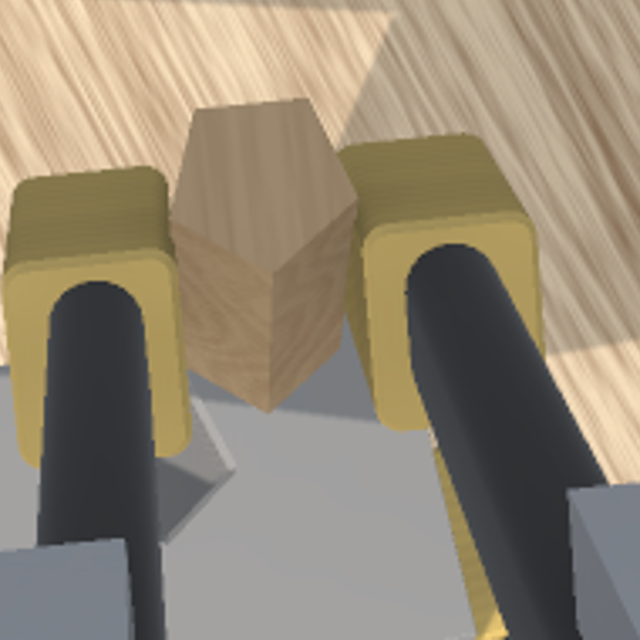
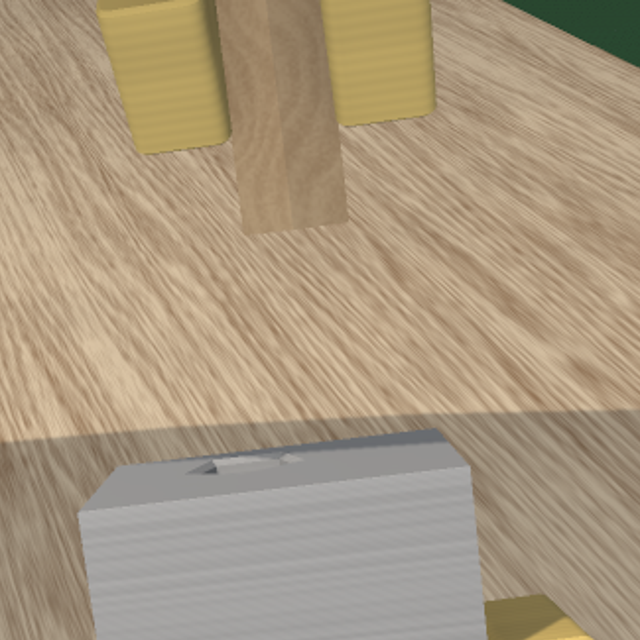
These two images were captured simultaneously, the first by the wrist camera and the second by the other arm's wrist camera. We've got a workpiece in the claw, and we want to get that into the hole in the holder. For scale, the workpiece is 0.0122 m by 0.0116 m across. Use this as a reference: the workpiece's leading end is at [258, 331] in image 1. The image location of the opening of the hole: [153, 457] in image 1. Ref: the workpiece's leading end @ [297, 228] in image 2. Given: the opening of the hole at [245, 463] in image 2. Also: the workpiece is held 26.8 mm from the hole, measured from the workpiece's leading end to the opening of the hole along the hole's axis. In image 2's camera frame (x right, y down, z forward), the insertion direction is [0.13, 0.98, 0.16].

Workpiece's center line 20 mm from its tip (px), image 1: [259, 243]
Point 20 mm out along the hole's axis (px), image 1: [141, 383]
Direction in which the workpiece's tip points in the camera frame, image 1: [0.02, 0.51, 0.86]
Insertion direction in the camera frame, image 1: [0.03, 0.54, 0.84]
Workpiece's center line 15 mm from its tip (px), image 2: [281, 95]
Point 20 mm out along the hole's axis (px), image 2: [223, 297]
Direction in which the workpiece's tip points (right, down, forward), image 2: [0.13, 0.97, 0.20]
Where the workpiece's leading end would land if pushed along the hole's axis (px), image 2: [324, 454]
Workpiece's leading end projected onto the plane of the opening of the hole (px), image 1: [259, 437]
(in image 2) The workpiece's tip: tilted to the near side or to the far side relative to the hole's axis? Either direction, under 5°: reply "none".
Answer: none
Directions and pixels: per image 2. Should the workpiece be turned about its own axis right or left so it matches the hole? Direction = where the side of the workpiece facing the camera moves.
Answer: Right
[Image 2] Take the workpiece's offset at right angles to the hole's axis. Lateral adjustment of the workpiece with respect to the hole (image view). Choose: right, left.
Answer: Left
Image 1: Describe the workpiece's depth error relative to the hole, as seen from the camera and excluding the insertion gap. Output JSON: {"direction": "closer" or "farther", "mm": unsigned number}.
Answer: {"direction": "farther", "mm": 1.0}
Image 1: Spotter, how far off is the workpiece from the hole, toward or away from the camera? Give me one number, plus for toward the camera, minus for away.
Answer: -1.0 mm
